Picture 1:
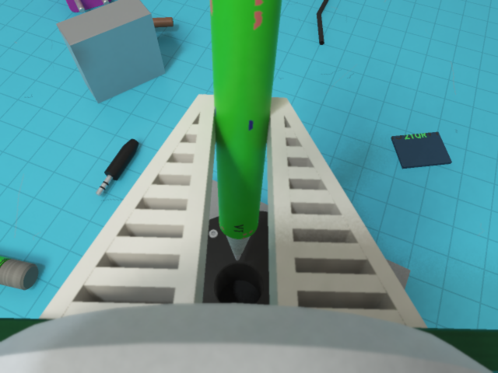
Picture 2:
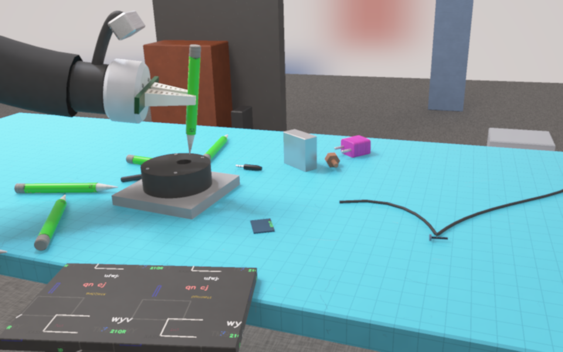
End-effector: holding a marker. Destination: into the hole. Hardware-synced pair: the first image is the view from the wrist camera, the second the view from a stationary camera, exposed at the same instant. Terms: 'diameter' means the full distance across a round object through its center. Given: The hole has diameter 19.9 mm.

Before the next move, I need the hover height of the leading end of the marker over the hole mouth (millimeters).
10.0 mm

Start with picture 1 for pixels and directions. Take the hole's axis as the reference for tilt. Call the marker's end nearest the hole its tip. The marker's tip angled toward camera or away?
toward

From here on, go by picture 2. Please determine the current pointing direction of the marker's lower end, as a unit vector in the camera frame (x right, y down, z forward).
[-0.11, 0.92, 0.36]

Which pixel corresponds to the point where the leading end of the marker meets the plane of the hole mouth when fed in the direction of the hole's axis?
(190, 161)

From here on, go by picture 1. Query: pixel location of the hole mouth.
(238, 286)

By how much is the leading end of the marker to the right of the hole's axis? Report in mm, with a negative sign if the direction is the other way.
0.0

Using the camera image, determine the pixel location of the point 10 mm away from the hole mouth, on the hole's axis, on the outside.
(238, 279)

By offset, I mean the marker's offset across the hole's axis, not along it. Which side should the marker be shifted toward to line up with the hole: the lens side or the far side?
the lens side

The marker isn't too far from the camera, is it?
Yes, it is.

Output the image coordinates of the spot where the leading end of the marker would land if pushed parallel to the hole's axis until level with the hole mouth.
(237, 266)

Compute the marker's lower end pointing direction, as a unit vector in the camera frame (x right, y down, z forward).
[-0.04, 0.61, 0.80]

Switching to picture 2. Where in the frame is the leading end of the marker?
(189, 154)

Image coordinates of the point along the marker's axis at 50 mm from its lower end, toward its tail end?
(191, 117)

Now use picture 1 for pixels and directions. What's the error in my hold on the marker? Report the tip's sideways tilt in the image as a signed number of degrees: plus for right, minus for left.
-2°

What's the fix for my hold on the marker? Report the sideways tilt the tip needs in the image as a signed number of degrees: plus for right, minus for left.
2°

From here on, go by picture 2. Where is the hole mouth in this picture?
(183, 161)

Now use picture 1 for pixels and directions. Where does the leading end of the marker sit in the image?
(237, 259)
